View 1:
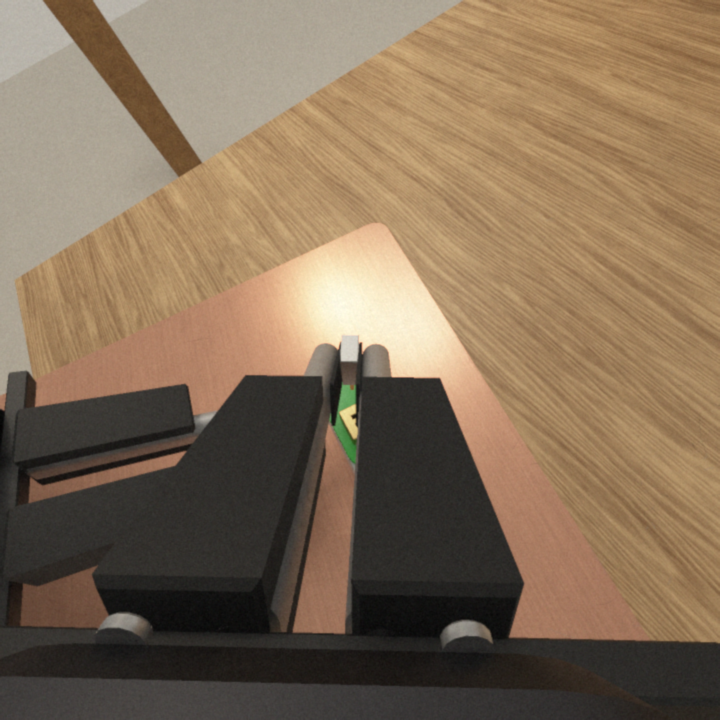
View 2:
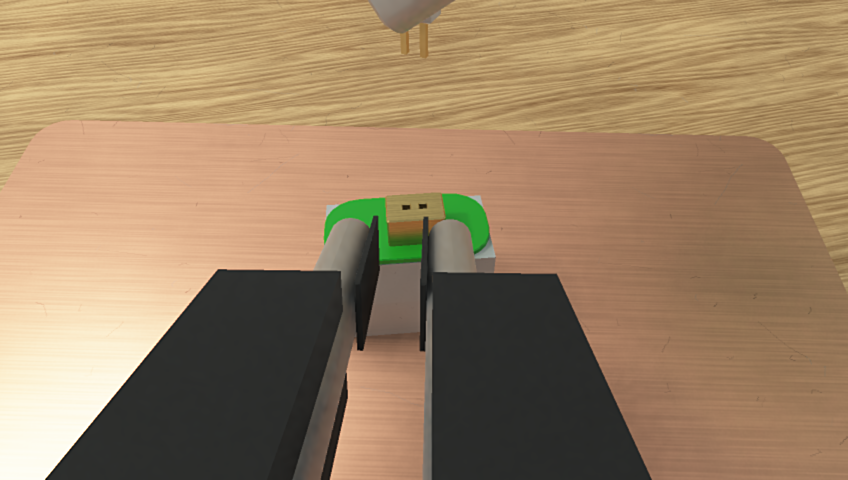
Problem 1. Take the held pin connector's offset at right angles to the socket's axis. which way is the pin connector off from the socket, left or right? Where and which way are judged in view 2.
right
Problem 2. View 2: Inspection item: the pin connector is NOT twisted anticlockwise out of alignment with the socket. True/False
True
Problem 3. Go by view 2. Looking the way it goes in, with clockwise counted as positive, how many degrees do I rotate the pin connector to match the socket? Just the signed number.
-30
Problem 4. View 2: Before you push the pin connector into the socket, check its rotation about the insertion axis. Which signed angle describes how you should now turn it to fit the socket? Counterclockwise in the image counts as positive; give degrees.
+30°
